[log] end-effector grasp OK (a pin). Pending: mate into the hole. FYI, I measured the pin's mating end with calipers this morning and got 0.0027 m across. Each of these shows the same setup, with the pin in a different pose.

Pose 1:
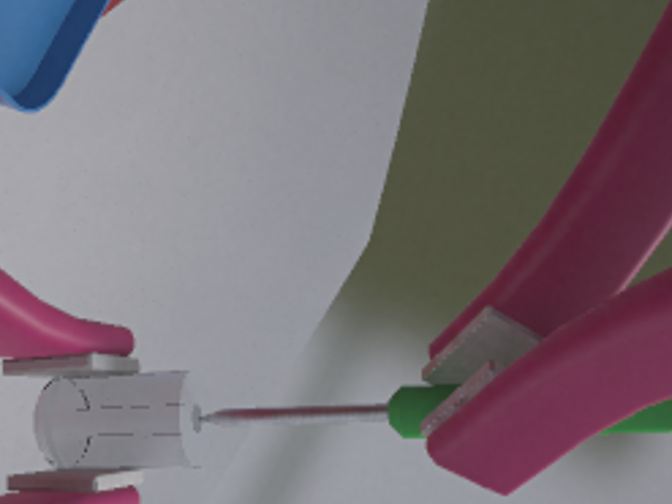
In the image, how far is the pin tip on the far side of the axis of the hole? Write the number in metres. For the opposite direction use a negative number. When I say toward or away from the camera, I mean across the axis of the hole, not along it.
0.0000

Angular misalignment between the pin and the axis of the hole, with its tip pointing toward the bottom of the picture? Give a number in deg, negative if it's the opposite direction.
0

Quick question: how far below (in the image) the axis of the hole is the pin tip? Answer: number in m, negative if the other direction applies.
0.0000
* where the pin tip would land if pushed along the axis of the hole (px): (197, 418)

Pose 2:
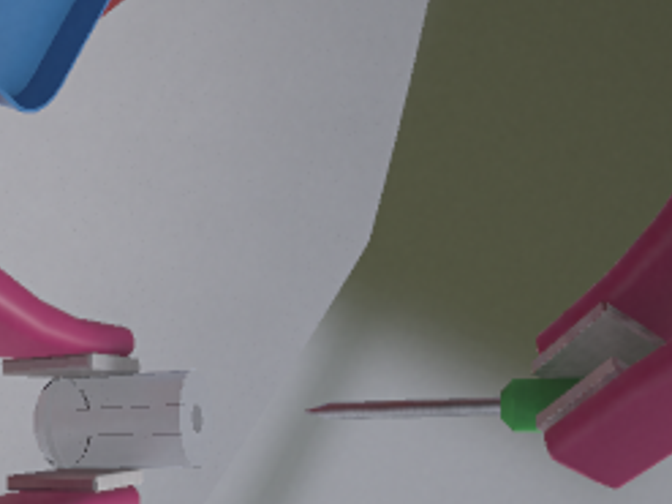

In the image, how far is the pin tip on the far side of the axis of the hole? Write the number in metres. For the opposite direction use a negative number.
0.0023

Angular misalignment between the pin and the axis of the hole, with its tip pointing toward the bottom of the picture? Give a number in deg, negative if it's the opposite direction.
0

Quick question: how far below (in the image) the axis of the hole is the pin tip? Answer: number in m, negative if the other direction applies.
-0.0005
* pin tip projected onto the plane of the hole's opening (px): (201, 415)
